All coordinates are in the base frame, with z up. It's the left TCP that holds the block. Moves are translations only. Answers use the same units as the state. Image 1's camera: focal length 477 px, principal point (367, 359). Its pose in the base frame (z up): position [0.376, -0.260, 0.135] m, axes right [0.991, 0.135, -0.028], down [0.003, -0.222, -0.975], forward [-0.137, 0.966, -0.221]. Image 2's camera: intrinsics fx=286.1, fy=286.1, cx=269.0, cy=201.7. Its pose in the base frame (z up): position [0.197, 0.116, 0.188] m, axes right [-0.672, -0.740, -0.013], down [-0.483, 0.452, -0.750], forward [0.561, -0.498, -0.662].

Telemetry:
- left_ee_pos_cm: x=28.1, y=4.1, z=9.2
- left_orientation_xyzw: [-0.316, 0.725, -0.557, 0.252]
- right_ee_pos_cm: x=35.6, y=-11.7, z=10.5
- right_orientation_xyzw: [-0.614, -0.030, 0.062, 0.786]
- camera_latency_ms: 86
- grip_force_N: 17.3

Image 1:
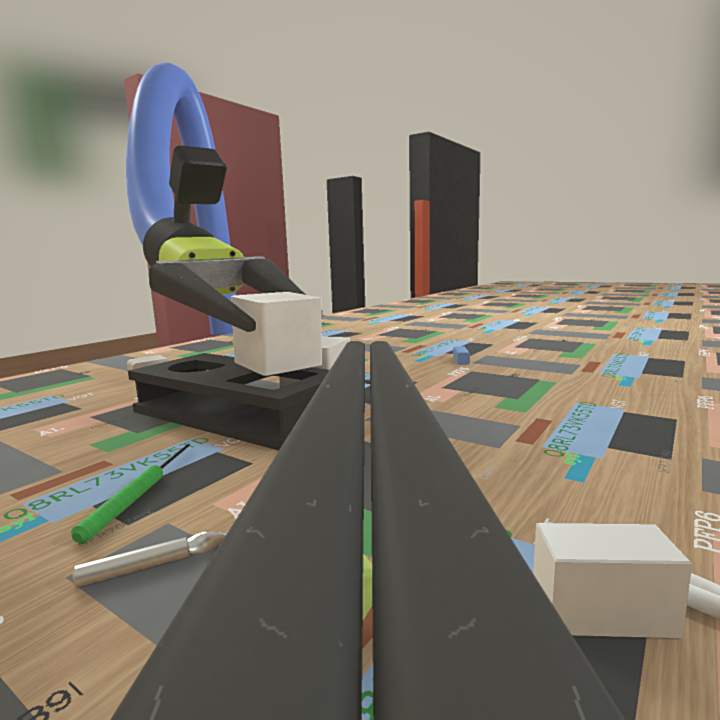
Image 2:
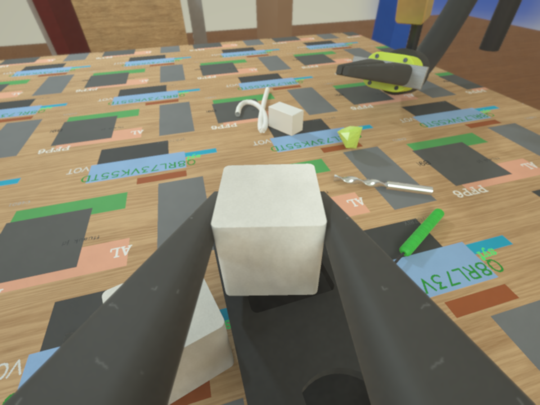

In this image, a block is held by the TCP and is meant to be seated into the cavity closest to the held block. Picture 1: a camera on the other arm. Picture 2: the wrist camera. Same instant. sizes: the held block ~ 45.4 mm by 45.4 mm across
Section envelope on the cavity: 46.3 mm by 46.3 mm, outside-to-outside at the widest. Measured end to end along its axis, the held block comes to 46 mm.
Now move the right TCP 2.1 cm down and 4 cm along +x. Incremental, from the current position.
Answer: x=4.0, y=0.0, z=-2.1
